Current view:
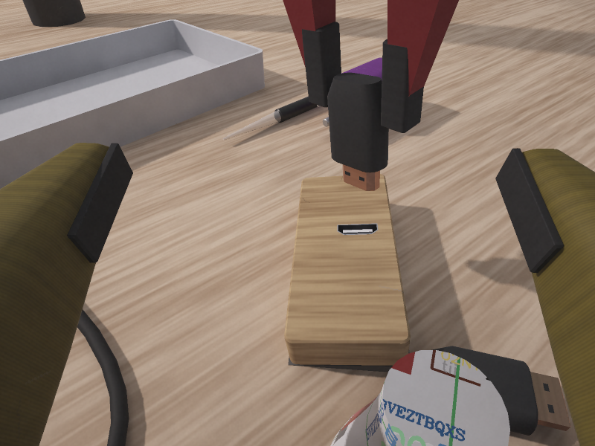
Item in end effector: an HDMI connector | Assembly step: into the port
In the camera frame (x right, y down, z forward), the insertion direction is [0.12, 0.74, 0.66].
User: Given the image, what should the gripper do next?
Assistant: Tilt the HDMI connector's back end 5 degrees toward the camera, pivoting on its tip. Roll it 42 degrees counterclockwise, as seen from its back end. Shift the HDMI connector 0.9 mm left. Then push it straight in.

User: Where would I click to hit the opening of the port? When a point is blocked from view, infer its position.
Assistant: (357, 229)

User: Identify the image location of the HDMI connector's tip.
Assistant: (359, 184)

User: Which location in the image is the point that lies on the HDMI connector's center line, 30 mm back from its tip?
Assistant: (357, 98)

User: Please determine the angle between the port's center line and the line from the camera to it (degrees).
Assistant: 47 degrees

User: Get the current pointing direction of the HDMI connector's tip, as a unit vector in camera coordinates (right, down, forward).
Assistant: [0.11, 0.80, 0.59]

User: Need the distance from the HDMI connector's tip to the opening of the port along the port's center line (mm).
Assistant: 21.0 mm

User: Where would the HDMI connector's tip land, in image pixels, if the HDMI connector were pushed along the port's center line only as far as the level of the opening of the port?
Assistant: (359, 228)

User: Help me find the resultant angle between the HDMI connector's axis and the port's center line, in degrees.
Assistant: 5 degrees
